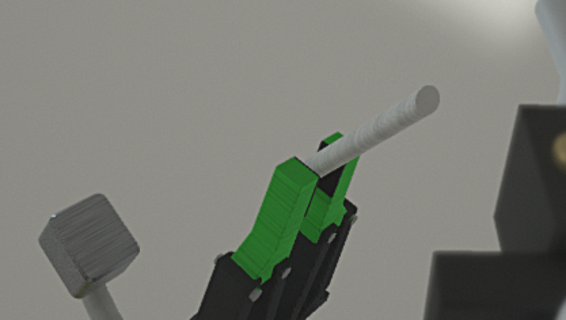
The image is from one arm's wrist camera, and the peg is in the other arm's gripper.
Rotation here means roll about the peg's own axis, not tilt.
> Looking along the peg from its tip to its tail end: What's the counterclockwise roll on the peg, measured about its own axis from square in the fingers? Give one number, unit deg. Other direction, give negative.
+10
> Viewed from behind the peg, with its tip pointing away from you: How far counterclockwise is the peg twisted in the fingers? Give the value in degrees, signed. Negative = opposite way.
-10
